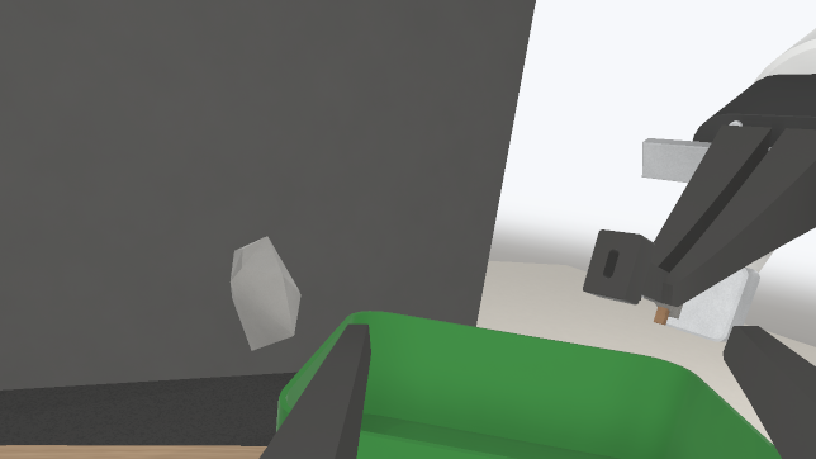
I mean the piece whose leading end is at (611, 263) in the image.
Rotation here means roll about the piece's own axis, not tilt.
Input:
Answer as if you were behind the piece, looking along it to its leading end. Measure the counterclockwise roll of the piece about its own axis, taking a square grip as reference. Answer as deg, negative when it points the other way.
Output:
-4
